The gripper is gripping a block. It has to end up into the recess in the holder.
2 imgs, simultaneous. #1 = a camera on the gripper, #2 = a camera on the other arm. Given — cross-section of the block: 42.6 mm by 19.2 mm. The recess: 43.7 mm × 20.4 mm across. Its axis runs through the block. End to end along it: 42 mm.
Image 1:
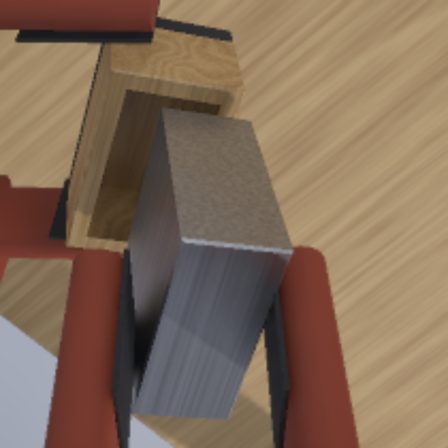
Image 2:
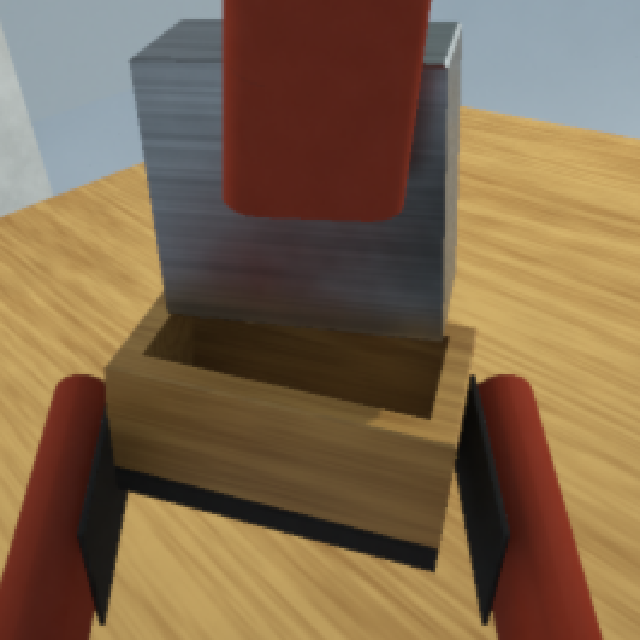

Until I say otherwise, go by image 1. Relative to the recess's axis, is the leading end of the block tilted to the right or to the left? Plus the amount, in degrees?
left, 1.5°

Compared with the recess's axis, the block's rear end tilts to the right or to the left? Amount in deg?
right, 1.5°

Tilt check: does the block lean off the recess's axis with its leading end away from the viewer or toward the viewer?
away

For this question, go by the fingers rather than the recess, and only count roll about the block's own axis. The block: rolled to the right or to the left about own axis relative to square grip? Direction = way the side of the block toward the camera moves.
right

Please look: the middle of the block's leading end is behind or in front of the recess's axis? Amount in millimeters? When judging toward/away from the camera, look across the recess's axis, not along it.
behind, 2 mm

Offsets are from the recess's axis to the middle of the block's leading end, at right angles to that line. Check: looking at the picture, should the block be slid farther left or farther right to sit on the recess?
Farther left

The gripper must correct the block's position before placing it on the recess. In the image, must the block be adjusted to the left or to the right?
To the left

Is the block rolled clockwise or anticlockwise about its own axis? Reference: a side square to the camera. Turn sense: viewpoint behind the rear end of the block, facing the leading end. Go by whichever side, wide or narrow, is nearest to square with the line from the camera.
clockwise
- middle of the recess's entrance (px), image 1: (149, 174)
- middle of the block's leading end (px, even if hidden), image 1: (183, 194)
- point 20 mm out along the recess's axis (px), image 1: (154, 240)
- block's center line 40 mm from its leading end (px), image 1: (206, 331)
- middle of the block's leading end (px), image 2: (314, 294)
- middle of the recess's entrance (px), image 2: (299, 345)
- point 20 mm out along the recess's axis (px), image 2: (306, 233)
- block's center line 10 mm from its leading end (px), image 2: (311, 239)
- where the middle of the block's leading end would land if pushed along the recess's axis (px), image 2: (312, 318)
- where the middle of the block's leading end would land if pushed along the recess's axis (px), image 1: (181, 179)

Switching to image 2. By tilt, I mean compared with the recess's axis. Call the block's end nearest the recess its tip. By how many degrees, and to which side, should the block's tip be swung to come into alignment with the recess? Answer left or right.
6.0 degrees, left

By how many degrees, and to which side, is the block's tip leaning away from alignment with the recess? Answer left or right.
6.0 degrees, right
